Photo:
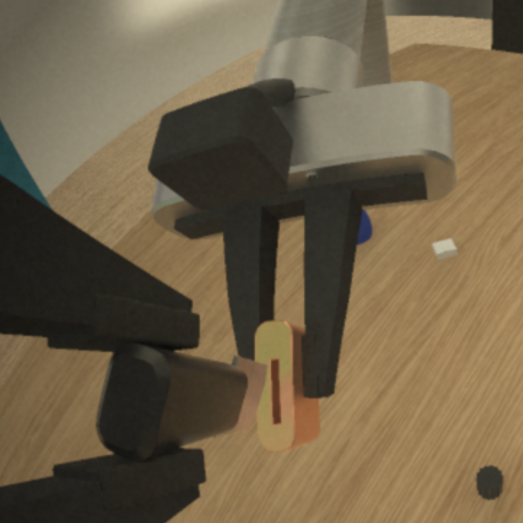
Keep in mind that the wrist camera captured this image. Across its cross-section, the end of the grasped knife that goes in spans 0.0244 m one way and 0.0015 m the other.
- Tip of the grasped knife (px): (260, 395)
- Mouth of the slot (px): (275, 391)
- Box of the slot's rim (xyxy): [270, 359, 280, 424]
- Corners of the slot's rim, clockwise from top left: (270, 359), (278, 359), (280, 424), (272, 424)
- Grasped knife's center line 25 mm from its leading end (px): (245, 395)
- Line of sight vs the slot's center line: 25.4°
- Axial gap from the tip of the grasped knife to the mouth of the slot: 9 mm
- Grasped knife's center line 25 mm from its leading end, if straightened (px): (229, 396)
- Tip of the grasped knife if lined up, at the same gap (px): (265, 392)
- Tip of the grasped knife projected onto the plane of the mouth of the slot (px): (270, 394)

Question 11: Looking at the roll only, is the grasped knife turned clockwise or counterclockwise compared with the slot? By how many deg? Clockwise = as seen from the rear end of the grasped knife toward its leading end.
19.9° clockwise

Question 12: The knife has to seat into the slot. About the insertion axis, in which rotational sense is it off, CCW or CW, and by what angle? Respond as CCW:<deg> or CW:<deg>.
CW:19.9

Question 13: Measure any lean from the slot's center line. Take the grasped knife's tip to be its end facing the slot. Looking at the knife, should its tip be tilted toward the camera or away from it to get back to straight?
toward

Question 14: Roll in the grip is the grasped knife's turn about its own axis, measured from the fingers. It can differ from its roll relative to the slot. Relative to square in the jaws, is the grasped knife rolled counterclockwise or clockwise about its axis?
Clockwise

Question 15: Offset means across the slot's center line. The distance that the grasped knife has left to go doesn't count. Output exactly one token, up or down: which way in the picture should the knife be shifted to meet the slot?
up
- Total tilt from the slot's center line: 14.8°
